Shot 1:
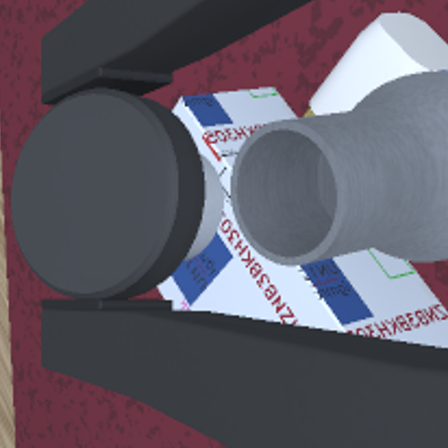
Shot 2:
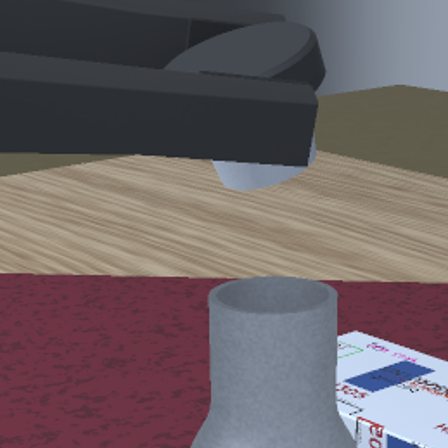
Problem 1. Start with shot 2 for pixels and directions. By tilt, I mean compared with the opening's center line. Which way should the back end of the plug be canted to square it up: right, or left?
It should be canted right.
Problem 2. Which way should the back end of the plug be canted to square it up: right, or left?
It should be canted right.
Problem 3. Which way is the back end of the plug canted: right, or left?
It's canted left.
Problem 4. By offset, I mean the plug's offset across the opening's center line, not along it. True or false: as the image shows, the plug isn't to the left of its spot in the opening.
False
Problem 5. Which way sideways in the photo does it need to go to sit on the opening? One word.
right
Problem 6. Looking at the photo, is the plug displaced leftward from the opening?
Yes
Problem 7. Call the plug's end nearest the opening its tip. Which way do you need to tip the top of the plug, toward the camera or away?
away
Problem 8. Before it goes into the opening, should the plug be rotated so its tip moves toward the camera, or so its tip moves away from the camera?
It should be rotated so its tip moves toward the camera.
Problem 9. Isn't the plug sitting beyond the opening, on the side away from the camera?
No
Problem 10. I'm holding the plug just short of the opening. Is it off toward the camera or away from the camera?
It's off toward the camera.
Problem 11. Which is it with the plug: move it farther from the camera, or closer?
Move it farther from the camera, 1.7 mm.
